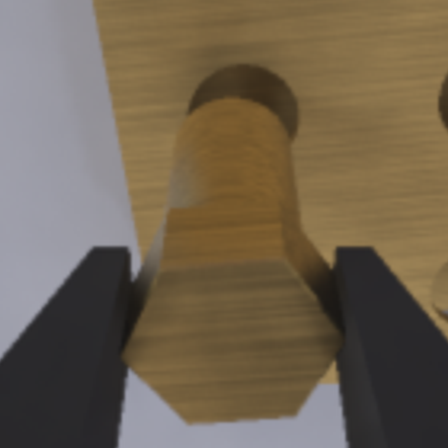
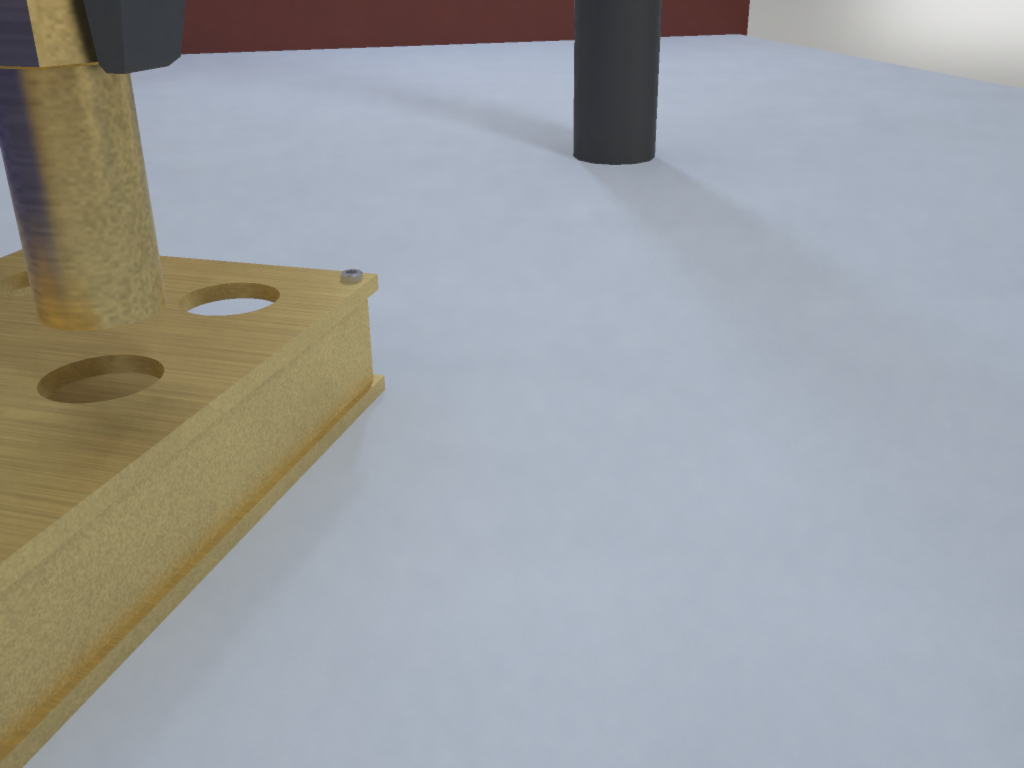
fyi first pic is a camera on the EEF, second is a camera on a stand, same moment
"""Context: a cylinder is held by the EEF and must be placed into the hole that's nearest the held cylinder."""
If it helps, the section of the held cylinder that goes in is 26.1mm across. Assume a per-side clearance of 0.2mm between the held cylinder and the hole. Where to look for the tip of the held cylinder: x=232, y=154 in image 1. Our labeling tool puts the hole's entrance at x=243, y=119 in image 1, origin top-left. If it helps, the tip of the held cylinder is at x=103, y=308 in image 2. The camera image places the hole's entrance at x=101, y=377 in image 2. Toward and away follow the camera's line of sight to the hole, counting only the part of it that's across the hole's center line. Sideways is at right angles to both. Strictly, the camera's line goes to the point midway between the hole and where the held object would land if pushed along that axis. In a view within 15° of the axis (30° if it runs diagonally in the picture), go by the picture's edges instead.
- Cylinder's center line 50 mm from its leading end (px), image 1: x=232, y=278
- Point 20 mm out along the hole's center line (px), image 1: x=244, y=155
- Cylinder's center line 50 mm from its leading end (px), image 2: x=57, y=65
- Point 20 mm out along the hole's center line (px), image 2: x=85, y=291
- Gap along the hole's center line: 16 mm
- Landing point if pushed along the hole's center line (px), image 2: x=116, y=376
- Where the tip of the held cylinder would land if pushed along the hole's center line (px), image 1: x=232, y=125
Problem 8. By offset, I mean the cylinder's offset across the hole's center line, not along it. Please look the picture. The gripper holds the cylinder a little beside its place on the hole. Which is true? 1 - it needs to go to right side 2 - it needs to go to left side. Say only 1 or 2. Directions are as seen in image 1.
1
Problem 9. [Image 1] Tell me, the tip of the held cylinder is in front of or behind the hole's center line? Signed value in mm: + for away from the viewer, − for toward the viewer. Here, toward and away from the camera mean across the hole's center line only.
2
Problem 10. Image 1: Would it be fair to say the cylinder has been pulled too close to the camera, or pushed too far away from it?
pushed
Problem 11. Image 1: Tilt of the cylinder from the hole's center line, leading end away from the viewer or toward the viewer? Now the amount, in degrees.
0°
